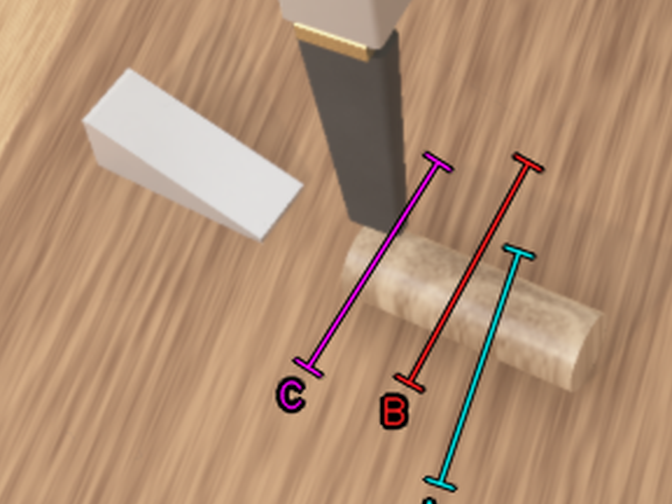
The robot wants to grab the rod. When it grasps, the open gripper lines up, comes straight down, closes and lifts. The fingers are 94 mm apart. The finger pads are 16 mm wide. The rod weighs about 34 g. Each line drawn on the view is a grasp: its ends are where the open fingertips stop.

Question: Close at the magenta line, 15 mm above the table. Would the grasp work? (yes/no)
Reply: yes
